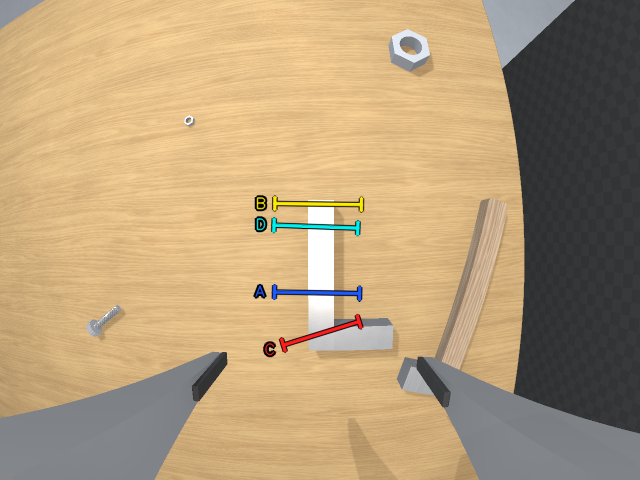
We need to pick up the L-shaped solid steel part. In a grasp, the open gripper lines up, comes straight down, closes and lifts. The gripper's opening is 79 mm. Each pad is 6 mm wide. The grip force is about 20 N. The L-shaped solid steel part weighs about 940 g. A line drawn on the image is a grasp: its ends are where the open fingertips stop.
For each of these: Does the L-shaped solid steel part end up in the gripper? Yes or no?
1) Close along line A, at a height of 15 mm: Yes
